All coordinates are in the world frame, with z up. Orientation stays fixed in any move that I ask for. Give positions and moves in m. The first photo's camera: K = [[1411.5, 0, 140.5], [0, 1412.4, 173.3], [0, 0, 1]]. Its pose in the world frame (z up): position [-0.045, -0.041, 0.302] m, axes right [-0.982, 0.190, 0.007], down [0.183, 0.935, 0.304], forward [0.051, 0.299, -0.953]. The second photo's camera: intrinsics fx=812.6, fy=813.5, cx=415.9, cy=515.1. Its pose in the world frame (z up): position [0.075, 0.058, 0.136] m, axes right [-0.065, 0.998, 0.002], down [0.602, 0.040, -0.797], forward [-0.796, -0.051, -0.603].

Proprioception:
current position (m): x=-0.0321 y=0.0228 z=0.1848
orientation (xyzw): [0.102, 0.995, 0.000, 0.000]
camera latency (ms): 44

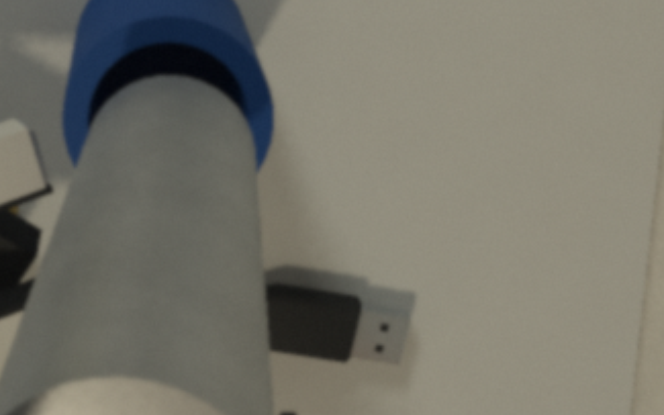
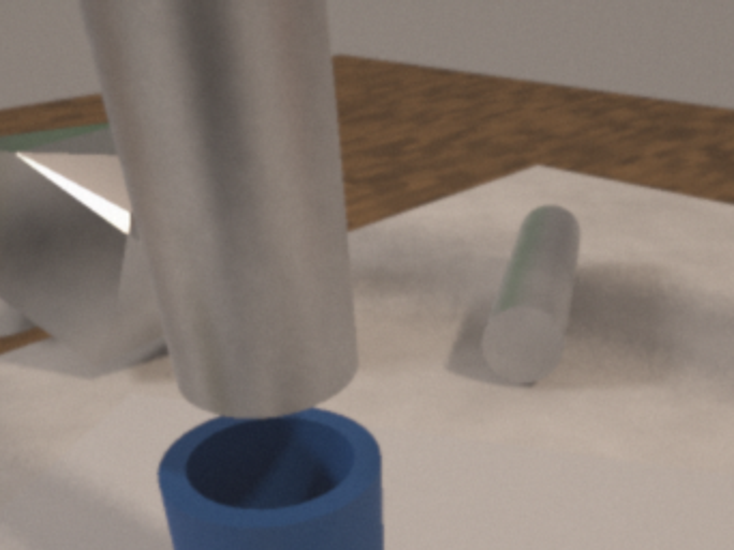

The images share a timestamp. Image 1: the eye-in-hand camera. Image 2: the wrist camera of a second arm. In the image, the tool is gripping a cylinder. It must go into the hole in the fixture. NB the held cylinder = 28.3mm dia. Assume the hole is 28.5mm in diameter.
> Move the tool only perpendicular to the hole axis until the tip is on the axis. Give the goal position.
x=-0.0326 y=0.0212 z=0.1848
